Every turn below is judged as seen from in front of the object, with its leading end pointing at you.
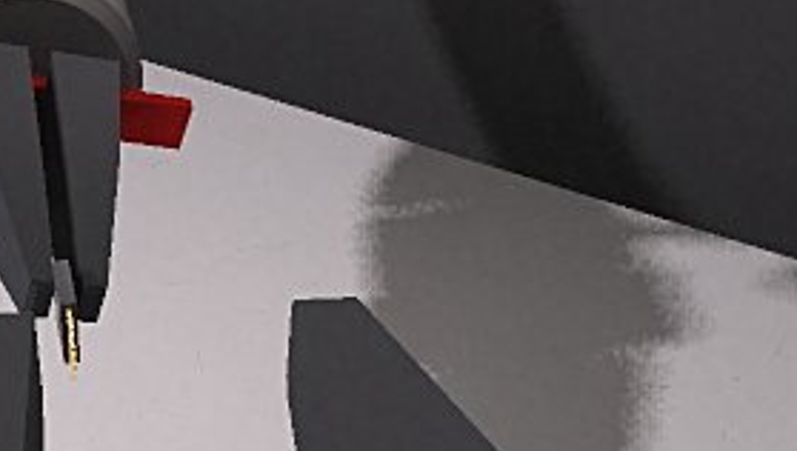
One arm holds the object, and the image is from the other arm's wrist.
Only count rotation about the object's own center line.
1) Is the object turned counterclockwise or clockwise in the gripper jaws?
counterclockwise
